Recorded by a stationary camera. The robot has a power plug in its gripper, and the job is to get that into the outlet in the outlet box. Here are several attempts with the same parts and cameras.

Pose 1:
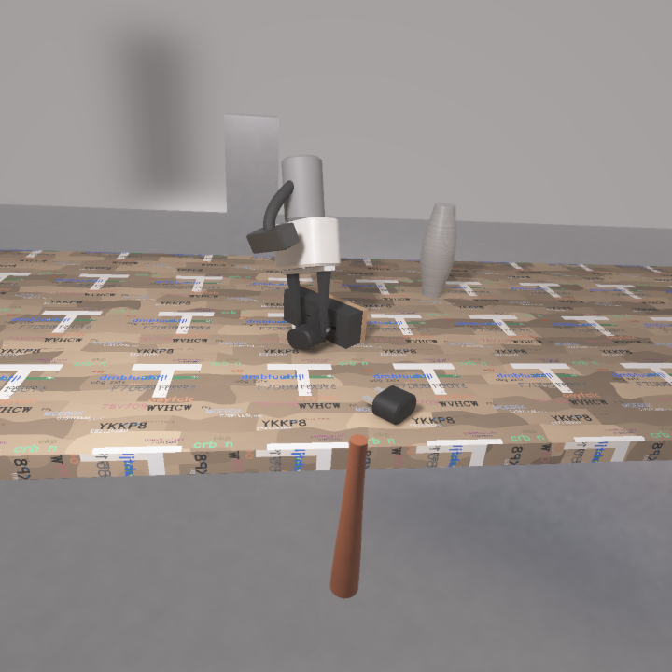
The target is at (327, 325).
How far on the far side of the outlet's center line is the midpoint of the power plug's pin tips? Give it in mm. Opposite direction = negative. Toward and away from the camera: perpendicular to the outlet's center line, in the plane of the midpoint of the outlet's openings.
+1

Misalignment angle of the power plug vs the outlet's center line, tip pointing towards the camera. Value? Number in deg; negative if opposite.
-2

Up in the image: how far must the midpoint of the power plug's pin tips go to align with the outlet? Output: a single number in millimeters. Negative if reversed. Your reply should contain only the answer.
+2
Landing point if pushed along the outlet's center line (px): (327, 326)

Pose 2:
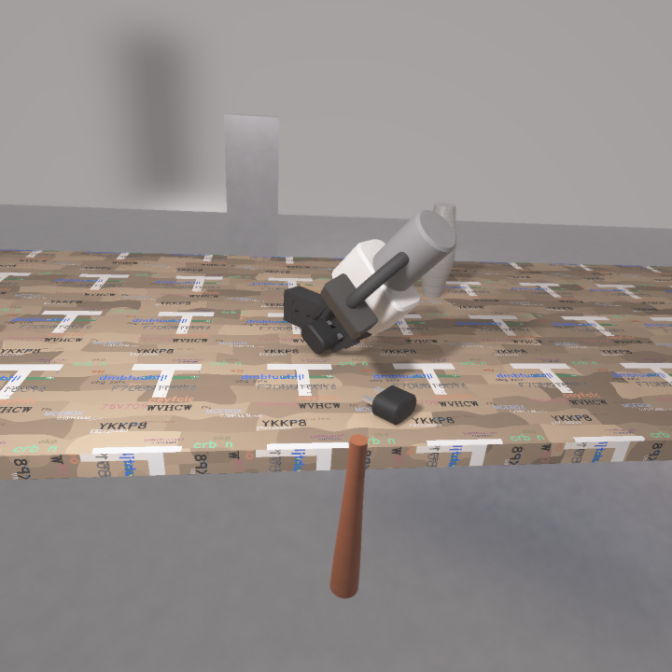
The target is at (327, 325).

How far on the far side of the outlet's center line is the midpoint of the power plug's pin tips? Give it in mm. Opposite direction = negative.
-14

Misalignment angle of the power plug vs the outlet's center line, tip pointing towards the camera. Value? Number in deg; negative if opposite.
-2

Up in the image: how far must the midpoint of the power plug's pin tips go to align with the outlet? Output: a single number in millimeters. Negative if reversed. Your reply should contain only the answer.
+9
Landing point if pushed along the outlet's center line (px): (336, 328)

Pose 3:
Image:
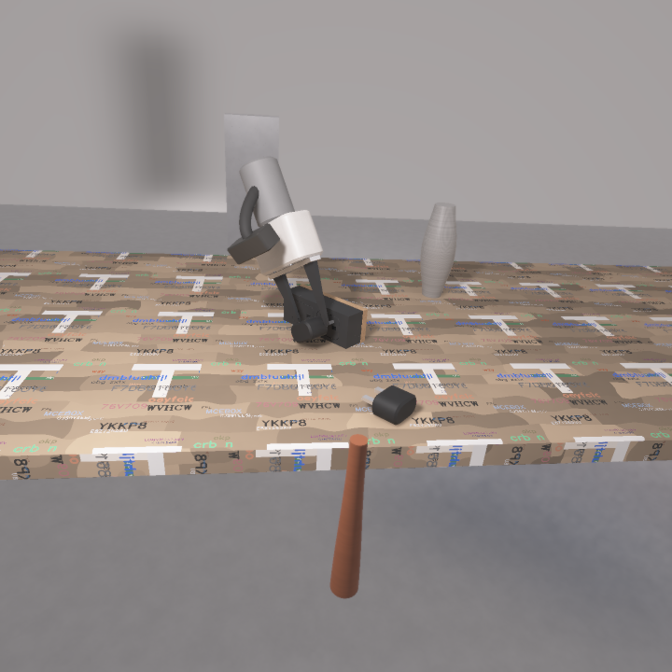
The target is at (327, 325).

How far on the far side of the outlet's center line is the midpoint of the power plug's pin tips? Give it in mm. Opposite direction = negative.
-2

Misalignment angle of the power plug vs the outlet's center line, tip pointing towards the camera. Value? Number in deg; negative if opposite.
+3

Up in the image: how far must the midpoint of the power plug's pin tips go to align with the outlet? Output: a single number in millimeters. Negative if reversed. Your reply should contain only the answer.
-3
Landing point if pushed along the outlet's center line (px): (327, 323)

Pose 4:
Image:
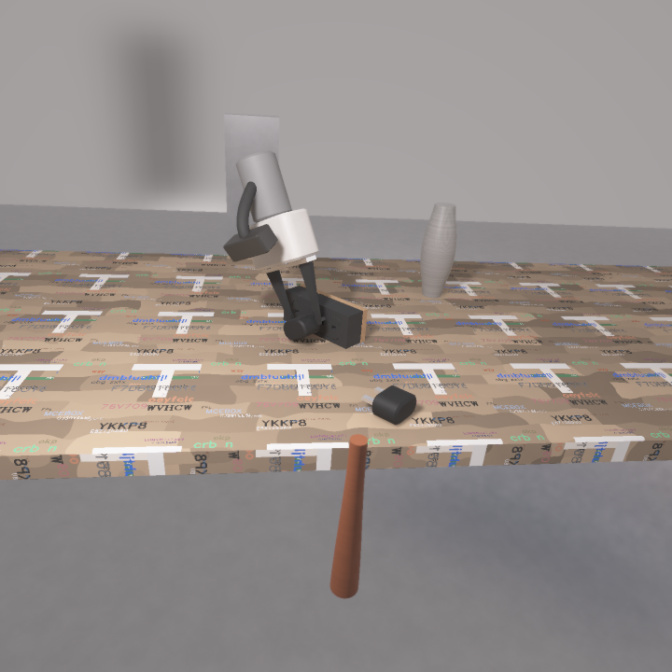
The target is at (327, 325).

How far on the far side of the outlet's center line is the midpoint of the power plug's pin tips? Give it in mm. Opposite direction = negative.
+13

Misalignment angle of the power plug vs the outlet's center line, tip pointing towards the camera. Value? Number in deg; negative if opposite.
-1

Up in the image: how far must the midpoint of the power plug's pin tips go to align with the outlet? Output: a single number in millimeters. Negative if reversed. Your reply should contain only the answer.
-12
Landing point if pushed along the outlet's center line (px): (318, 319)

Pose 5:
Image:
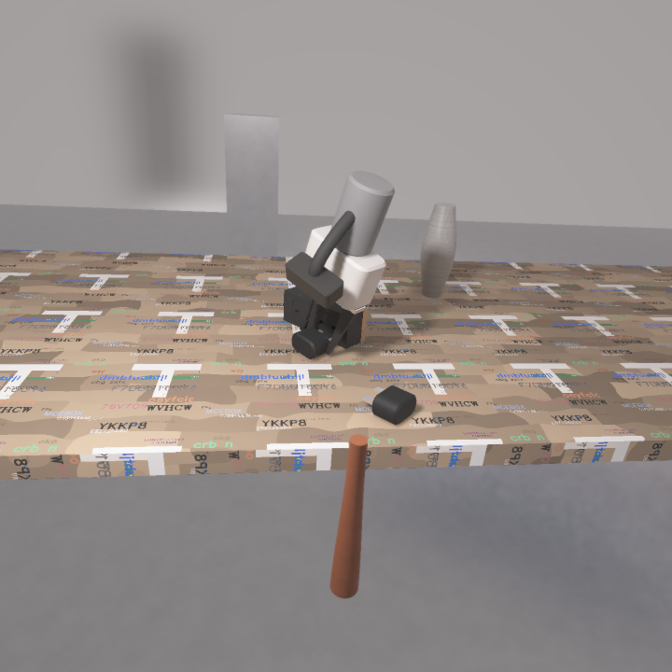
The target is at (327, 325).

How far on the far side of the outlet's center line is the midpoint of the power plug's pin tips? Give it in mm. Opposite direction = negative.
-6

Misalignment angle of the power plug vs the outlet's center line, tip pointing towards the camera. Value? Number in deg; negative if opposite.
0

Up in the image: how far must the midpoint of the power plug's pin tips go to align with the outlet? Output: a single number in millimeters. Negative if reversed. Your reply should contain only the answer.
+13
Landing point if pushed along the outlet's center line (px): (334, 333)

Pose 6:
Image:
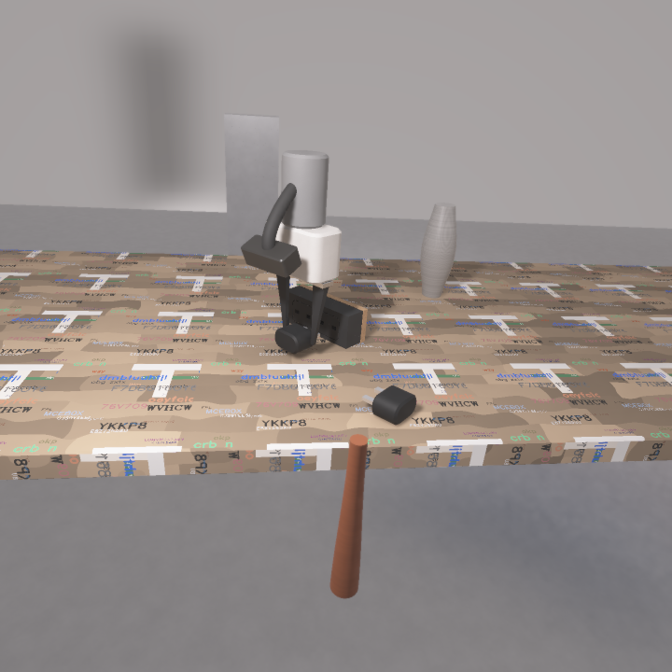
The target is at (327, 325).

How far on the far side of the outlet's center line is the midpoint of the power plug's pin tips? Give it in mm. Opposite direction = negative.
-1

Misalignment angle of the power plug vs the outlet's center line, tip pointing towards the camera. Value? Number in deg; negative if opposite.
0

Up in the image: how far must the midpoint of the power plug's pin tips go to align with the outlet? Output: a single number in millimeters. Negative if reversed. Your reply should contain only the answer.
0
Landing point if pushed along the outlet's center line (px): (327, 325)

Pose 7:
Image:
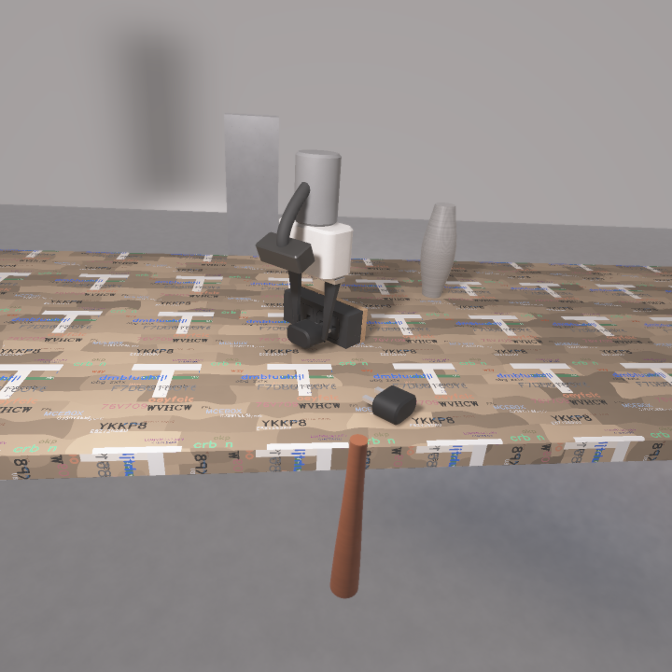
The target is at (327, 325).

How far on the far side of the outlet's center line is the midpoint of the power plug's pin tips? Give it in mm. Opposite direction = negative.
0

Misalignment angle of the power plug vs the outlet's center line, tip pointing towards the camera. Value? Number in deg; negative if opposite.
0

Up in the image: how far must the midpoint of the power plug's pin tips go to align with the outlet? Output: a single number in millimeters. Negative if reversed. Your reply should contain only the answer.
0
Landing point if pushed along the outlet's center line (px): (327, 325)

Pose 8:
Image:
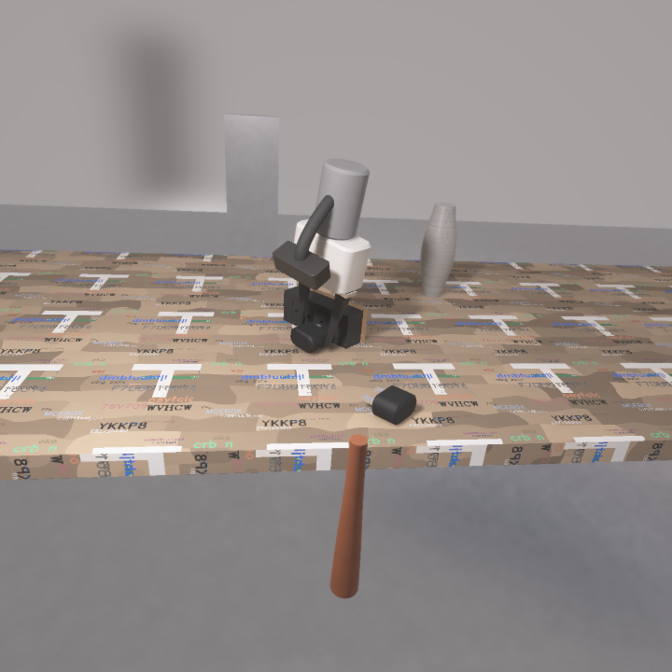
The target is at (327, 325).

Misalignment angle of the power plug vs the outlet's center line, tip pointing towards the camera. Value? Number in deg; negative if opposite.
+1

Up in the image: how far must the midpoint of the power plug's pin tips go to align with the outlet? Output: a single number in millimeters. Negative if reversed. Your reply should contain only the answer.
+5
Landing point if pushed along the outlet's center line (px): (328, 328)
